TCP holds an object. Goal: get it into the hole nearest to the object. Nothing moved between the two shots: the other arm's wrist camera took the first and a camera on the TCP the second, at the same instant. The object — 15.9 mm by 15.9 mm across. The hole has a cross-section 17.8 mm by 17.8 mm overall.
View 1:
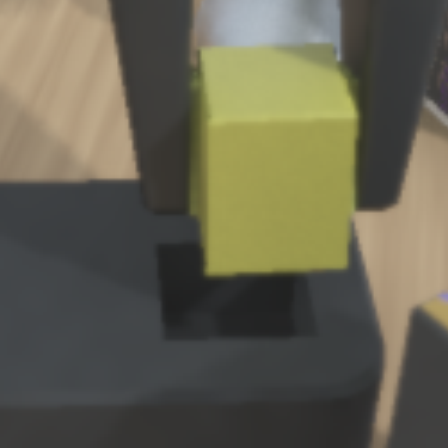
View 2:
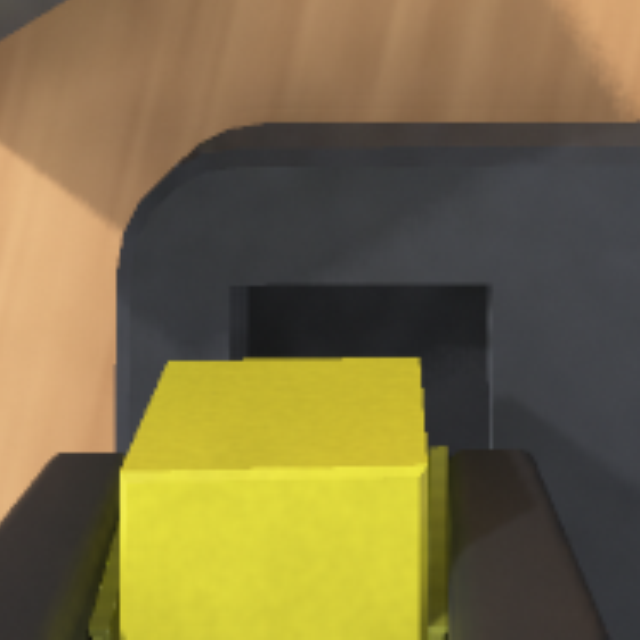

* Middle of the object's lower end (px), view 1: (268, 232)
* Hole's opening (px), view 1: (234, 288)
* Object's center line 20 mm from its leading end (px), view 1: (273, 85)
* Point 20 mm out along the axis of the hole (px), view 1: (244, 149)
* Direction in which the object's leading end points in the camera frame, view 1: [0.06, 0.80, 0.59]
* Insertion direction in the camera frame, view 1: [0.02, 0.79, 0.62]
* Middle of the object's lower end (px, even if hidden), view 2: (294, 482)
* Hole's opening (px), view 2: (360, 417)
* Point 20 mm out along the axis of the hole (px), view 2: (343, 521)
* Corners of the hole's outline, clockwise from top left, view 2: (229, 285), (492, 283), (493, 550), (227, 553)
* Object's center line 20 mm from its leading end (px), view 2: (274, 619)
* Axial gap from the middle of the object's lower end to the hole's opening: 6.6 mm
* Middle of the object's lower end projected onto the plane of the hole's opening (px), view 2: (302, 450)
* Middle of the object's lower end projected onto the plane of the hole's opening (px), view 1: (265, 276)

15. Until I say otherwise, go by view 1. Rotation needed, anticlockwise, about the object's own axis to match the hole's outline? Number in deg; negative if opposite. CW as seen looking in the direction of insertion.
0.0

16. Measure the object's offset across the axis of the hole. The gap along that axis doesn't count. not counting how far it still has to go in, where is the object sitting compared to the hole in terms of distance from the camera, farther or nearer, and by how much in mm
farther, 2.7 mm

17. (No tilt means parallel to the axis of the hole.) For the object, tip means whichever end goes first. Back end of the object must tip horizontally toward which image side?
Right

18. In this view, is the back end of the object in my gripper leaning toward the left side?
Yes

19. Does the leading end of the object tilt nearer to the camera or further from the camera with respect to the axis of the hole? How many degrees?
Nearer, 1.3°

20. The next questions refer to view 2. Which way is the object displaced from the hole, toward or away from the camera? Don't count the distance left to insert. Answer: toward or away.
away

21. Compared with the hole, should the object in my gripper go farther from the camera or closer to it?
It should go closer to the camera.
